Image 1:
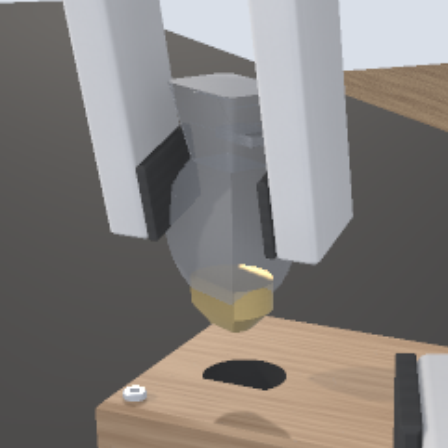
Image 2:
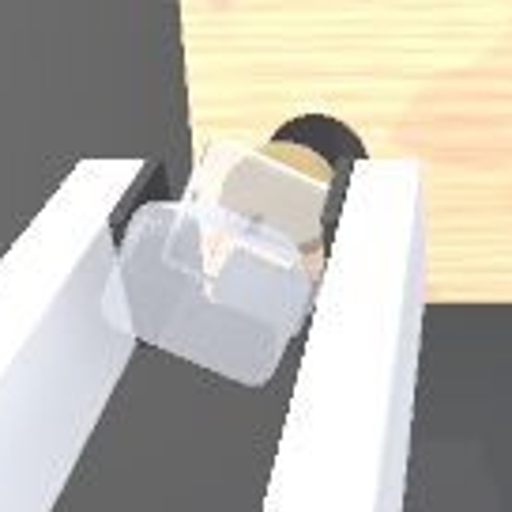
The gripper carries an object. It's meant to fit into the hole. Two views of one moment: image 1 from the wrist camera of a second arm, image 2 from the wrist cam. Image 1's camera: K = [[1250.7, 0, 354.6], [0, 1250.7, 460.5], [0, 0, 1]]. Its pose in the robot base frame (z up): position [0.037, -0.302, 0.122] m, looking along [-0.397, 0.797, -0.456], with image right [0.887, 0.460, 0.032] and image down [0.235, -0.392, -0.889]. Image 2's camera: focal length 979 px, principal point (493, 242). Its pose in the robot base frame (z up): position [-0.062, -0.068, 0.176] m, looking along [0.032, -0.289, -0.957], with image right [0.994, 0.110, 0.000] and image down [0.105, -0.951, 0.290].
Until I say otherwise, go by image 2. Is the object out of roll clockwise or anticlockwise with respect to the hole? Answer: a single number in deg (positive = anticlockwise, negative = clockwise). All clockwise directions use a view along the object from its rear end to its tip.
-26
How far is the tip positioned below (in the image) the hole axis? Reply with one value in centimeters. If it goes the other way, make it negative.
0.13
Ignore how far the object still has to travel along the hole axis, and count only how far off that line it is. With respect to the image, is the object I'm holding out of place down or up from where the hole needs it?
down
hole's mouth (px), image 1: (244, 375)
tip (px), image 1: (231, 325)
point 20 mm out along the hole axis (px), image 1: (243, 280)
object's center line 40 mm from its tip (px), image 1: (228, 118)
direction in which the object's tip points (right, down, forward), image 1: [-0.03, 0.89, 0.46]
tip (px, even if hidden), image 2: (291, 191)
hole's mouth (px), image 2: (316, 166)
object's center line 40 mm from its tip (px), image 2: (219, 278)
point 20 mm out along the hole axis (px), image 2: (292, 197)
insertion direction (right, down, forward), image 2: [0.00, -0.29, 0.96]
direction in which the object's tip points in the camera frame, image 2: [0.00, -0.29, 0.96]
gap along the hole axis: 1.09 cm
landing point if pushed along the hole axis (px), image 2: (304, 174)
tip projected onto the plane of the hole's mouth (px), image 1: (232, 376)
